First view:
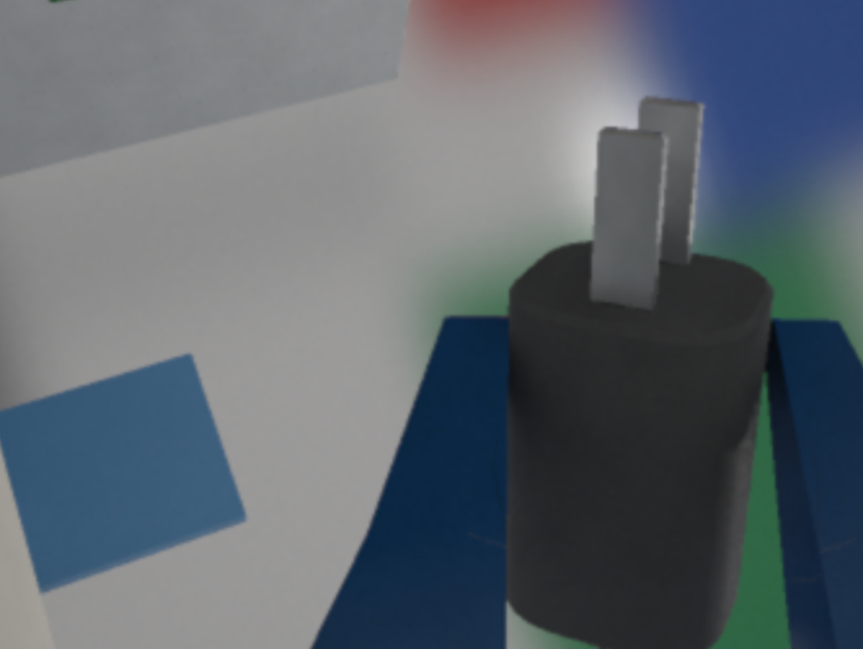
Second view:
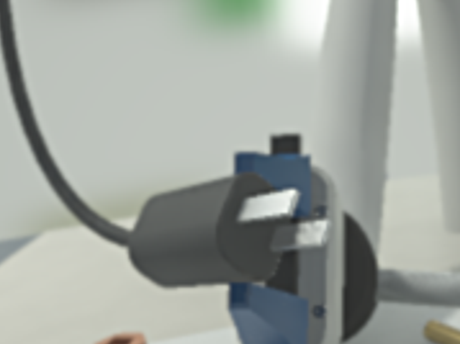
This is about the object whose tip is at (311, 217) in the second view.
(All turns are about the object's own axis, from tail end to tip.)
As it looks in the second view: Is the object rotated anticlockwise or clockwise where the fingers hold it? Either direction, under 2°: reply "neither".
clockwise
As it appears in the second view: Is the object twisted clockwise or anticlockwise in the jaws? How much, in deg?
clockwise, 23°
